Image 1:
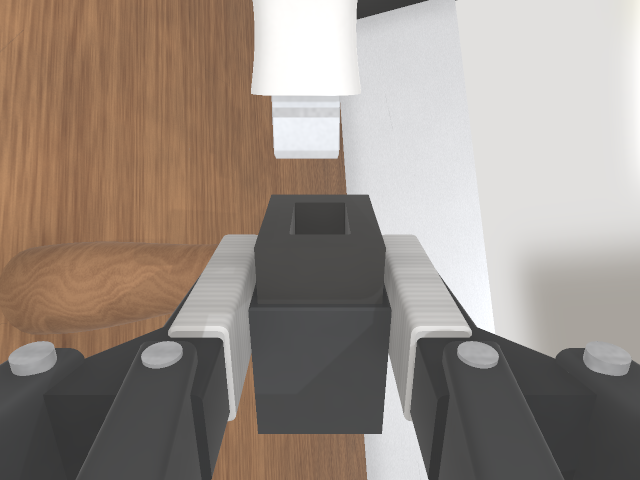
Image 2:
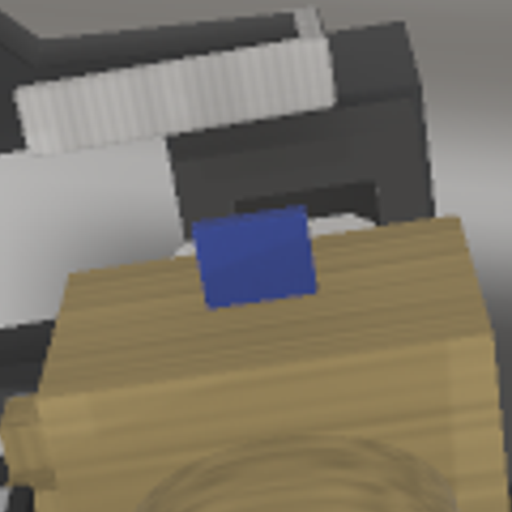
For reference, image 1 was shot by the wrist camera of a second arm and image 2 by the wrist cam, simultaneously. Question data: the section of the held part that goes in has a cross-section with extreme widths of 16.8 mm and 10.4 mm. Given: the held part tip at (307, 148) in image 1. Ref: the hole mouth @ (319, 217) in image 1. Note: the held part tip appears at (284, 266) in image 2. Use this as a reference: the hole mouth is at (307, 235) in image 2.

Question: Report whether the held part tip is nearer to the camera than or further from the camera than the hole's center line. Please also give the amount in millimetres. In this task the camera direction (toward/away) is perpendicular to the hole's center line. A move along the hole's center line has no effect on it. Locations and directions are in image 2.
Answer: 1.8 mm nearer
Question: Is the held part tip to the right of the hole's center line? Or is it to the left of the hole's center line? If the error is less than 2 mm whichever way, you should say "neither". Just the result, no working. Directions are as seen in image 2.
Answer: left
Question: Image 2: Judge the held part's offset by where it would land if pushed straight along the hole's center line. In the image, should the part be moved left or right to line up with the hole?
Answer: Right
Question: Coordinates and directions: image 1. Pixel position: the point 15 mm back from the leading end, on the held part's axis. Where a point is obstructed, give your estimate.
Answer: (306, 56)
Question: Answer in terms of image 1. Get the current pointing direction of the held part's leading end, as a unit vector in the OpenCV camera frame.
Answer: [0.00, 0.91, 0.41]
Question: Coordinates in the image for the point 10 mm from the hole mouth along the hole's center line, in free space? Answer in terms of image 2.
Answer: (309, 267)
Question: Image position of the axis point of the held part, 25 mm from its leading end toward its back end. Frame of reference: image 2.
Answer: (286, 365)
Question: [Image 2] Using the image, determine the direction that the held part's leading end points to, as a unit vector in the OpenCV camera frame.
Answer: [-0.02, -0.53, 0.85]
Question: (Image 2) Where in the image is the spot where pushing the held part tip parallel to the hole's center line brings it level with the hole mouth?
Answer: (283, 221)
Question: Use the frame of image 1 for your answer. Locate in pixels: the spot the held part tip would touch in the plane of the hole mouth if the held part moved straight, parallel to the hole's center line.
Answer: (308, 221)
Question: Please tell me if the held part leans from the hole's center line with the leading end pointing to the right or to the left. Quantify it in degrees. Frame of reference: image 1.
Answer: 0°
